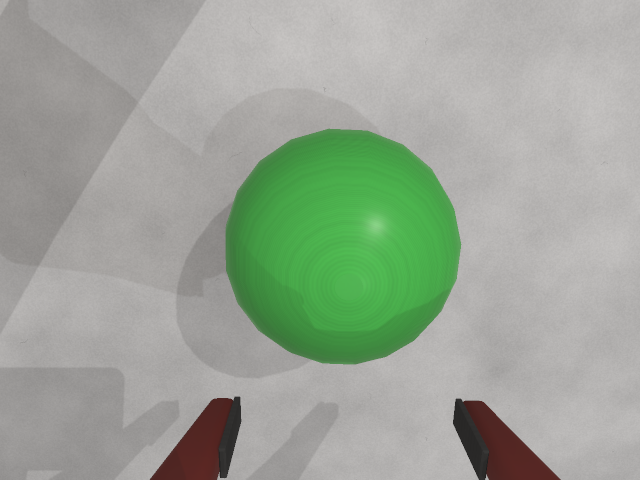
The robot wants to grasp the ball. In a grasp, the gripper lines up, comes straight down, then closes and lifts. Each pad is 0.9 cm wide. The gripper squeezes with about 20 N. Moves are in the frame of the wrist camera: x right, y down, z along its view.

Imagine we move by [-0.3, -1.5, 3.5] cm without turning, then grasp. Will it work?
No

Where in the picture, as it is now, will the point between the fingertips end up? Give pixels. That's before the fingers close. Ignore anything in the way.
[334, 333]

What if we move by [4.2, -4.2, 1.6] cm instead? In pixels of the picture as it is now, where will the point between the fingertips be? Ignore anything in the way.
[472, 261]

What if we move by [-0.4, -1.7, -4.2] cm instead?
[343, 407]

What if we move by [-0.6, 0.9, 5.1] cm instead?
[325, 382]

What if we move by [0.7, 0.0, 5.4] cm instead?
[357, 358]

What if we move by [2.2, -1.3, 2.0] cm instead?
[408, 347]
